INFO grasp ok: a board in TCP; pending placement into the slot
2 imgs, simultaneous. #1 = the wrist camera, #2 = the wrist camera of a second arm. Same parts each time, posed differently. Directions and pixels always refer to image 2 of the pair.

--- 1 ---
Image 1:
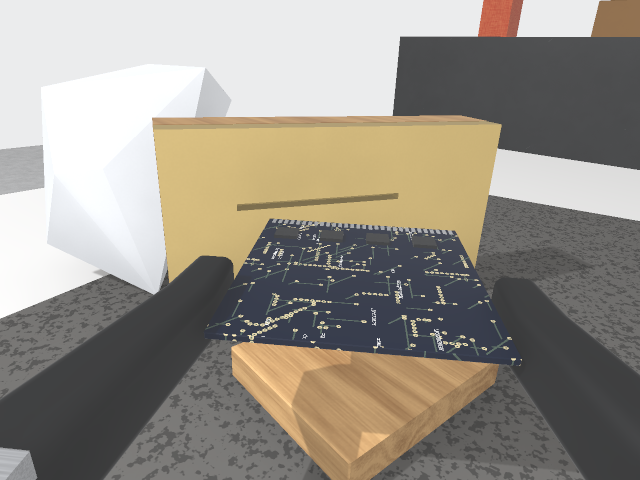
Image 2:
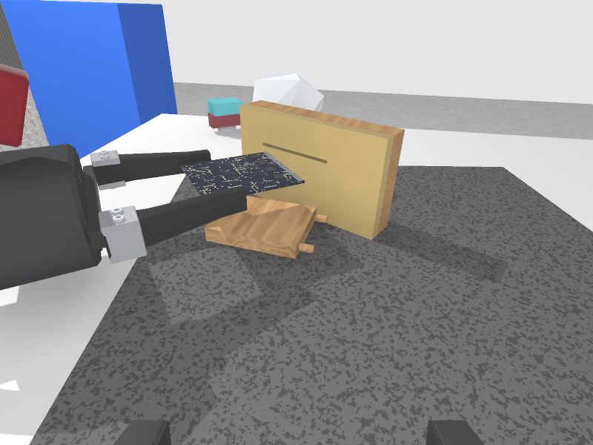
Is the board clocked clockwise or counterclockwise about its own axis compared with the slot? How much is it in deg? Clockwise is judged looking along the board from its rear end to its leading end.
0°

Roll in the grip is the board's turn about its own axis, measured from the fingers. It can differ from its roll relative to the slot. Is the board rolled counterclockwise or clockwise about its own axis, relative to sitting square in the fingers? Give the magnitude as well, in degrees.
0°

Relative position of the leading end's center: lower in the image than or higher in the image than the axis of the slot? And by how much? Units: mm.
lower, 6.3 mm

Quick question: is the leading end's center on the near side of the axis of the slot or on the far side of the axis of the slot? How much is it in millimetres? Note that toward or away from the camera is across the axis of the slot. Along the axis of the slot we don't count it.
near side, 4.0 mm

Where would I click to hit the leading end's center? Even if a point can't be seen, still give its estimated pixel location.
[284, 165]

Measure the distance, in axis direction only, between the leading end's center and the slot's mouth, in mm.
19.6 mm

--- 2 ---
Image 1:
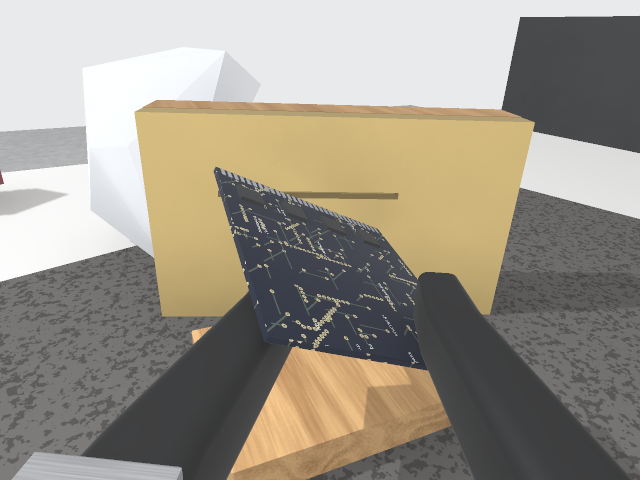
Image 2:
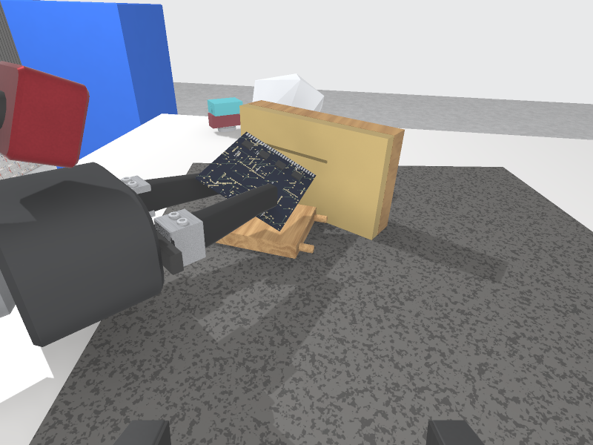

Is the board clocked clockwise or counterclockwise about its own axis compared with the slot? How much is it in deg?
clockwise, 27°

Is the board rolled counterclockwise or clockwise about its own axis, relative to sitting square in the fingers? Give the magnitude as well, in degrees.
clockwise, 30°

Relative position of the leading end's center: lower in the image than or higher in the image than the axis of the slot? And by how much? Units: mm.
higher, 2.4 mm

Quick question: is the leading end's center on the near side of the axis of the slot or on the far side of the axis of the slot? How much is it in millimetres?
far side, 1.1 mm

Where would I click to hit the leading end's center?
[281, 154]

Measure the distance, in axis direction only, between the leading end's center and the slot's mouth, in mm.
12.1 mm

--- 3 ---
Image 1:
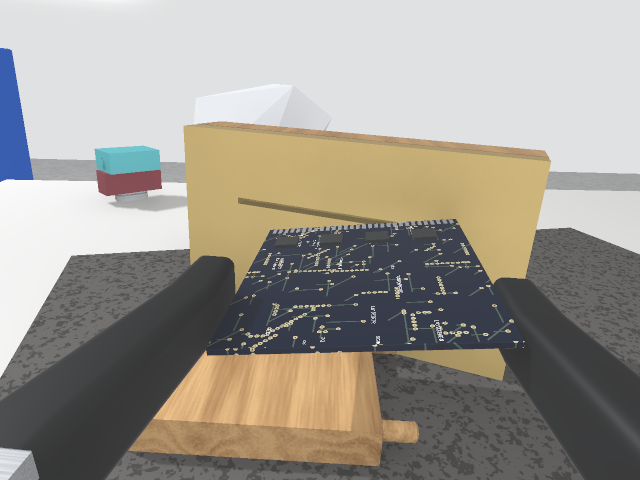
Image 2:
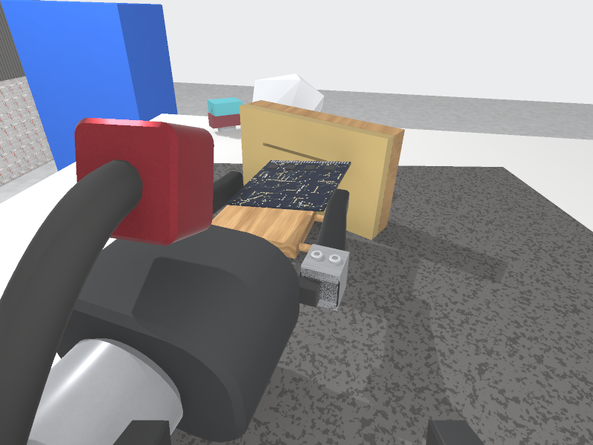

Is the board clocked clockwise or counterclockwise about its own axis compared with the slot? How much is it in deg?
counterclockwise, 8°

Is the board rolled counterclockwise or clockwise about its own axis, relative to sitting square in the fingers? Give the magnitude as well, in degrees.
counterclockwise, 8°

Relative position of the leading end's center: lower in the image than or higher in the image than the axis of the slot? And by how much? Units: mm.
lower, 11.4 mm

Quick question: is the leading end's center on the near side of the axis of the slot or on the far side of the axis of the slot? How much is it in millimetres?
near side, 18.2 mm

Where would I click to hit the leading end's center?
[309, 161]

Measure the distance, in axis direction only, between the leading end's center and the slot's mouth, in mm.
8.6 mm
